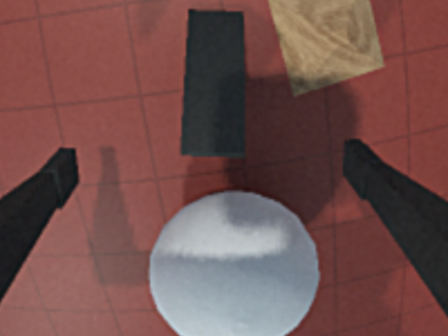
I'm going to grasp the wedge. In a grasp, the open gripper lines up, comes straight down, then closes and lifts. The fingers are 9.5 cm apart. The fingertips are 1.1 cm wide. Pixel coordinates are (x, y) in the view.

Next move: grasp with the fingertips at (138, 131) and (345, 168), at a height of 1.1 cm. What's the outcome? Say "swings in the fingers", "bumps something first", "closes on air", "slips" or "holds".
slips
